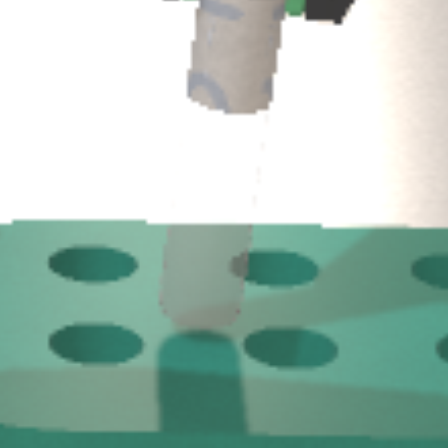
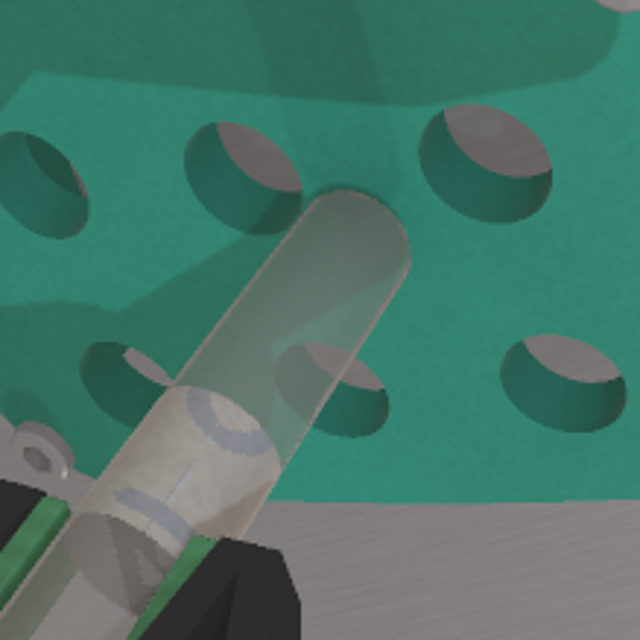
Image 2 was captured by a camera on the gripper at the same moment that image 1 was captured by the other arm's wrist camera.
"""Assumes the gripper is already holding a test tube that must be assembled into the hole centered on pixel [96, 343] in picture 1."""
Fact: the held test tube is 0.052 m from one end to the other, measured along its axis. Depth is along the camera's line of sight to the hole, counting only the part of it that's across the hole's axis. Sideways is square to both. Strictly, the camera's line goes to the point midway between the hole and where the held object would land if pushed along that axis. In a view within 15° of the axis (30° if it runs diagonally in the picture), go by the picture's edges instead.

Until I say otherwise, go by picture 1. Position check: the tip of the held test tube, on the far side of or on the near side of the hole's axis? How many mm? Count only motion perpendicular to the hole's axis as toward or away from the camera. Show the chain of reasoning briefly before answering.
Picture 1: tip at [198, 312], hole at [96, 343]
Picture 2: tip at [361, 236], hole at [484, 165]
Let g be the gap along the axis, d the offset away from picture 1's camera, and s the offset to the right in picture 1
s ≈ 11.4 mm
In picture 1 it looks 4.0 mm out along the axis: 0.9 g + 0.44 d - 0.01 s = 4.0
In picture 2 it looks -6.2 mm across the axis (right is positive): 0.58 d - 0.81 s = -6.2
Solving: g = 2.0 mm, d = 5.2 mm
Answer: 5.2 mm to the far side
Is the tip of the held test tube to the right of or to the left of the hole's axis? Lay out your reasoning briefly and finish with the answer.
Tip at [198, 312], hole at [96, 343]
Gap along the axis ≈ 2.0 mm
Pushed straight in, it lands at [197, 328]
Its miss has a component of 100.3 px right
Scale that way ≈ 8.79 px/mm
Offset = 100.3 / 8.79 = 11.4 mm
Answer: right
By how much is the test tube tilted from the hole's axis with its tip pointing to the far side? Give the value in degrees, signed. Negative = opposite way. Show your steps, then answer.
If it were straight, the test tube would be seen about 65° from end-on
It's seen about 65° from end-on
Its back end leans 65 - 65 = 0°
Answer: 0
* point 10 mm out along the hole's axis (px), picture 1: [99, 262]
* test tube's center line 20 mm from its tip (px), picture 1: [221, 149]
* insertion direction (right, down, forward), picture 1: [-0.03, 0.86, 0.50]
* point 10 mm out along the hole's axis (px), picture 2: [448, 237]
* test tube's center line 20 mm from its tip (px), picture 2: [253, 388]
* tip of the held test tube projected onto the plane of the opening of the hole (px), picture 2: [369, 222]
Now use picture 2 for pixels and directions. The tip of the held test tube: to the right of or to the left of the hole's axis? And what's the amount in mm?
5.8 mm left
